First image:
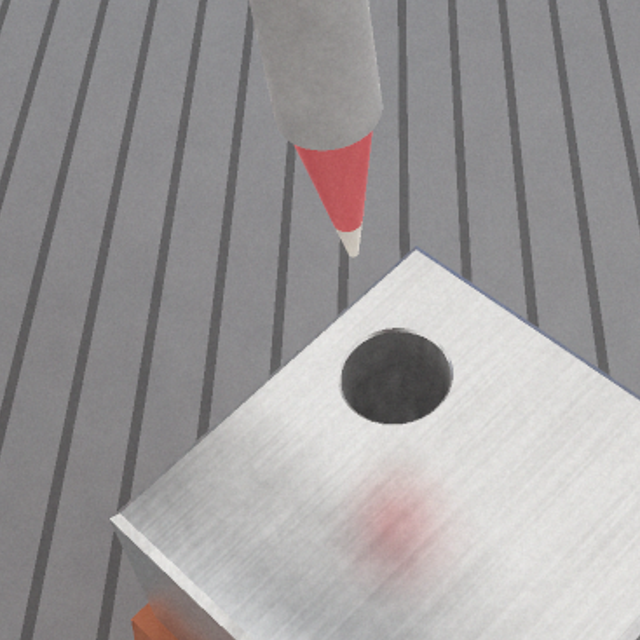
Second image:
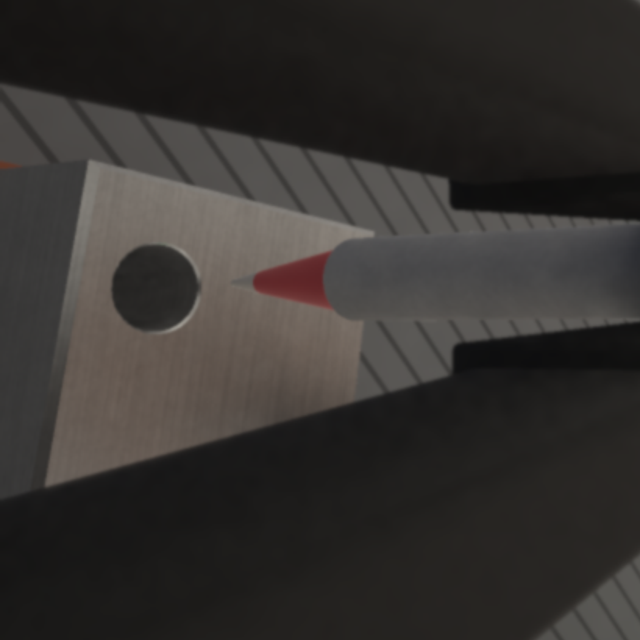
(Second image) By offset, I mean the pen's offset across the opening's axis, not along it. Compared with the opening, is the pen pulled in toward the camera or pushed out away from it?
Pulled in
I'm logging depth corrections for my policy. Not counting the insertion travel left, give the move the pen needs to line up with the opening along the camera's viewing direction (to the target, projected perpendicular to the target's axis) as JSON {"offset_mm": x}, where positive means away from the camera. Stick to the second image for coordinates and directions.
{"offset_mm": 3}
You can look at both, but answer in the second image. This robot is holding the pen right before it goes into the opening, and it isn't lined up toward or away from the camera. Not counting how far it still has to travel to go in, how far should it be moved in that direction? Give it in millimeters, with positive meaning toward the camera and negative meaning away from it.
-3 mm
